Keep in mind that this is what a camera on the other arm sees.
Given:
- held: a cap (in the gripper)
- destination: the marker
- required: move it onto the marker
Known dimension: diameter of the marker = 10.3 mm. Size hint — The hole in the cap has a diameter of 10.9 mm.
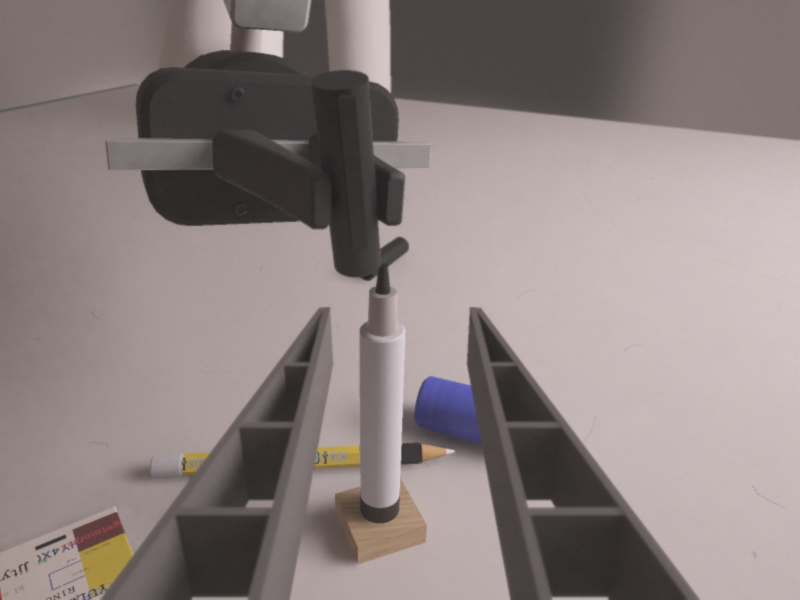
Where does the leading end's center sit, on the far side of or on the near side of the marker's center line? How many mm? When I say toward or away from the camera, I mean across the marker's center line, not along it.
Near side, 6 mm
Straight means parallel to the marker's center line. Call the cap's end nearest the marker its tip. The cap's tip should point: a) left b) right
a
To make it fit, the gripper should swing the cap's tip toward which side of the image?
Left
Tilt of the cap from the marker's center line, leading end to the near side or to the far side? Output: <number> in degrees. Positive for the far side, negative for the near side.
9.9
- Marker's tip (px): [383, 265]
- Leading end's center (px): [357, 264]
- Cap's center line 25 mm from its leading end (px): [350, 193]
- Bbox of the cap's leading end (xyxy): [334, 251, 381, 278]
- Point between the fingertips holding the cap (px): [359, 201]
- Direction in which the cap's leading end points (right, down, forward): [0.04, 0.78, 0.62]
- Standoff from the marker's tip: 3 mm
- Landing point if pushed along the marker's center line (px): [357, 273]
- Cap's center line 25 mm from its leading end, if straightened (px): [357, 187]
